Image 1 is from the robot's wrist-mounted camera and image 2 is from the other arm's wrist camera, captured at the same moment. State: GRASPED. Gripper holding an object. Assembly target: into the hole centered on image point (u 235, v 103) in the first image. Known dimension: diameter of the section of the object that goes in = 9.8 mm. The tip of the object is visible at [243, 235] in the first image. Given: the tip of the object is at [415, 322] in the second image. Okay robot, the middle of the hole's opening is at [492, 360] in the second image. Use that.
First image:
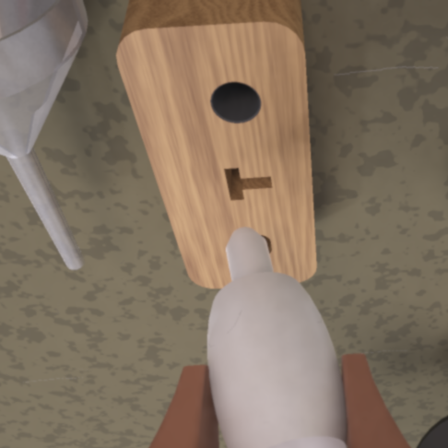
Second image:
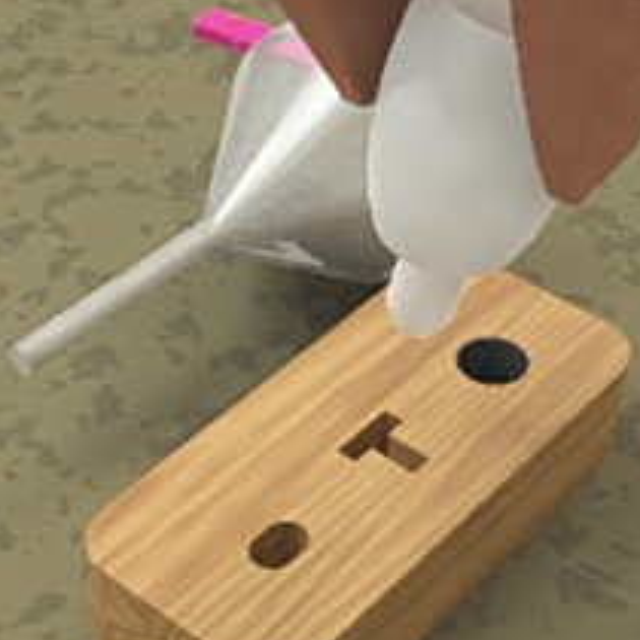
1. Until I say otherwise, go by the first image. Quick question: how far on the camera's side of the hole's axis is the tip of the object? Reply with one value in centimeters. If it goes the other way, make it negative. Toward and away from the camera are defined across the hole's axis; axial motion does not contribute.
-2.18
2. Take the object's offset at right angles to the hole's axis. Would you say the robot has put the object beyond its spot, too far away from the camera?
Yes
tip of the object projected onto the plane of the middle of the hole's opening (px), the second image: [404, 431]
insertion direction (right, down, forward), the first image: [-0.07, -0.80, 0.60]
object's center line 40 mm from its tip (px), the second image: [485, 102]
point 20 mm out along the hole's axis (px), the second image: [507, 261]
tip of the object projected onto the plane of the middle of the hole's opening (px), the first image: [244, 172]
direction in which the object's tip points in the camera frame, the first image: [-0.24, -0.78, 0.58]
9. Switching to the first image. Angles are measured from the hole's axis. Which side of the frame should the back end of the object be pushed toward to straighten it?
Left
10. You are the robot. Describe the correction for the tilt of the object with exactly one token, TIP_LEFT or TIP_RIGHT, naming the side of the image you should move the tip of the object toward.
TIP_RIGHT
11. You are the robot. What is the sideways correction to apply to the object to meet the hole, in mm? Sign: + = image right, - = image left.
-2.5 mm
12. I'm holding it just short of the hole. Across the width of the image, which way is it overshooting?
To the right.
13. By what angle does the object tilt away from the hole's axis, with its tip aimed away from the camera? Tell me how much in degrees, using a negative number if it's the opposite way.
1.4
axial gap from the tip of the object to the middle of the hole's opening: 2.17 cm
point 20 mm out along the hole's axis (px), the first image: [234, 162]
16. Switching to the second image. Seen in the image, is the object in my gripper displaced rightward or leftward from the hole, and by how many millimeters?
Leftward, 12.1 mm
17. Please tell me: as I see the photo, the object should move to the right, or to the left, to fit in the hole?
To the right
